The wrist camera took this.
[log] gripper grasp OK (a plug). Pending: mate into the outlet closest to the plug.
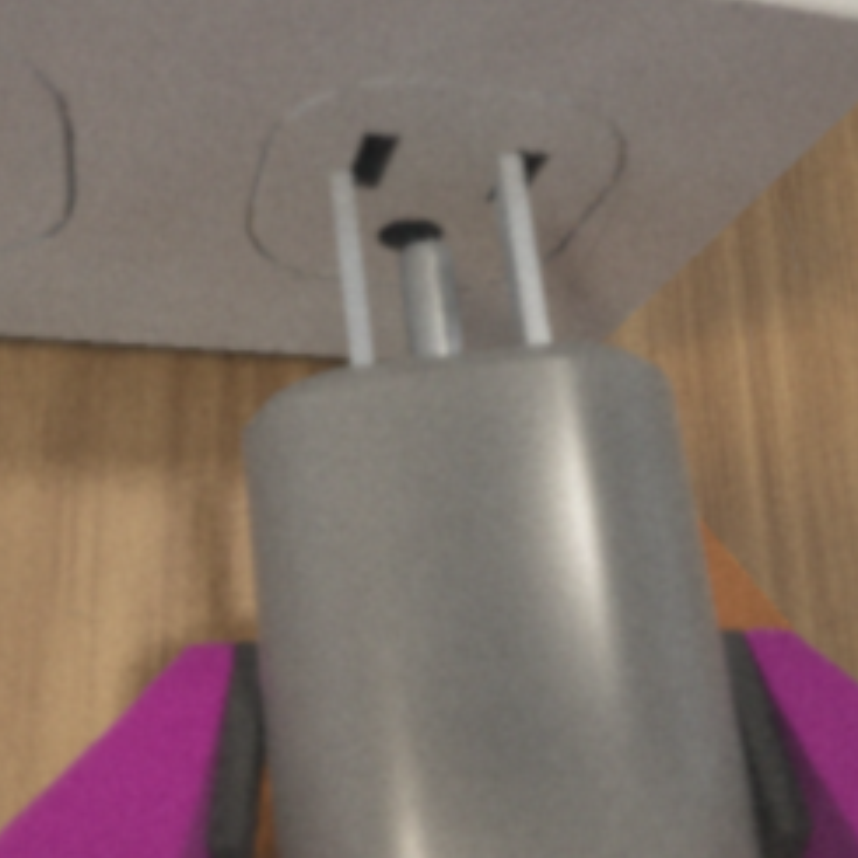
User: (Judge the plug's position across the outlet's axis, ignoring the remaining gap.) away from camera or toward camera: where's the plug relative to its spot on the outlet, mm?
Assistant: toward camera, 5 mm

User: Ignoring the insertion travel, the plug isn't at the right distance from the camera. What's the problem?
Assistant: It's too close to the camera.

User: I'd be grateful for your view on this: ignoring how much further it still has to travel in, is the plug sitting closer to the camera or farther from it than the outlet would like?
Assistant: closer

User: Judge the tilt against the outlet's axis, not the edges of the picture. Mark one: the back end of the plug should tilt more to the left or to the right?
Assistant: left

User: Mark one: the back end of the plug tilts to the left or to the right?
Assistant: right

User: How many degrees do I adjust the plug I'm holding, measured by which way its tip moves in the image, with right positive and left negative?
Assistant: 4.0°

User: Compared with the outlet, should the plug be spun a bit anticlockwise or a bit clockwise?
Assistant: clockwise

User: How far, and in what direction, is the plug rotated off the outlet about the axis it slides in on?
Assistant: 15.8 degrees counterclockwise
